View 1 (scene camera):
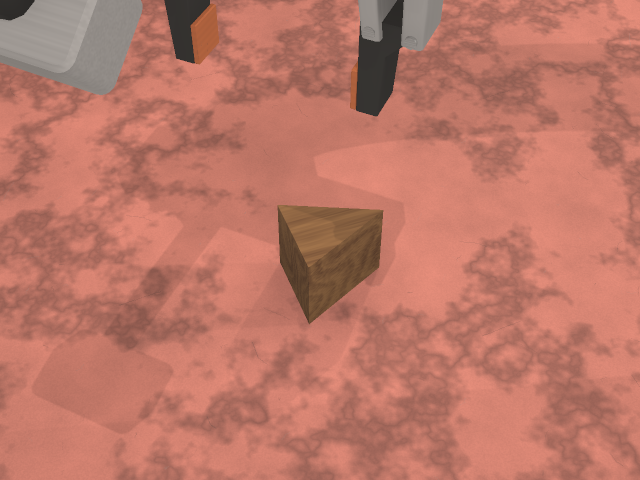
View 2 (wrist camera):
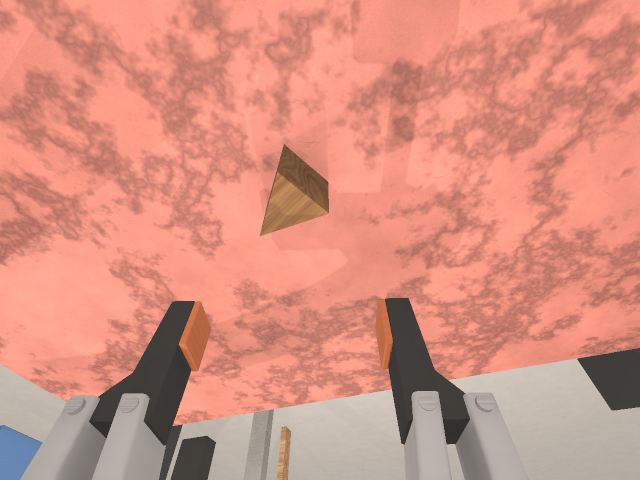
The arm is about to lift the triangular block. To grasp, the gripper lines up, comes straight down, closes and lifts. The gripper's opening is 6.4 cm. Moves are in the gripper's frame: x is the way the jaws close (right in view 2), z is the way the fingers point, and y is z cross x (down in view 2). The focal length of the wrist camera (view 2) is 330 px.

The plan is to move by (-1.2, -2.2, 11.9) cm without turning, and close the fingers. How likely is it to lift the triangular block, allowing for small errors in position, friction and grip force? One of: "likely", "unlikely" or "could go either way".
unlikely

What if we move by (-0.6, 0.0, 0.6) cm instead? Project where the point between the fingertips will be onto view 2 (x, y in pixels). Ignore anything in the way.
(276, 301)

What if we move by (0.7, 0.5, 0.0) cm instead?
(310, 322)

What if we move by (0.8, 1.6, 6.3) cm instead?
(316, 242)

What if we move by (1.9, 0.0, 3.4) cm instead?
(337, 254)

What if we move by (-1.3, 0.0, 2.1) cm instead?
(263, 274)

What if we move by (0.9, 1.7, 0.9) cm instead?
(316, 323)

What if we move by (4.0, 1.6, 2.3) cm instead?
(385, 296)

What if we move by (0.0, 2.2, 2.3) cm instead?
(298, 306)
